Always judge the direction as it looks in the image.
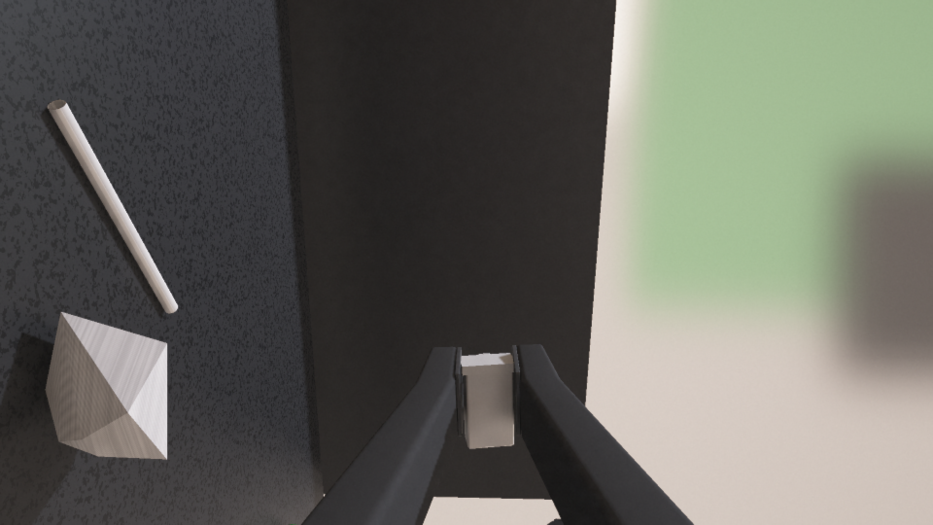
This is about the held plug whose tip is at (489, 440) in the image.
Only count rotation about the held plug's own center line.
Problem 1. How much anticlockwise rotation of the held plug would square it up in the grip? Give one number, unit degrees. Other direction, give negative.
-8
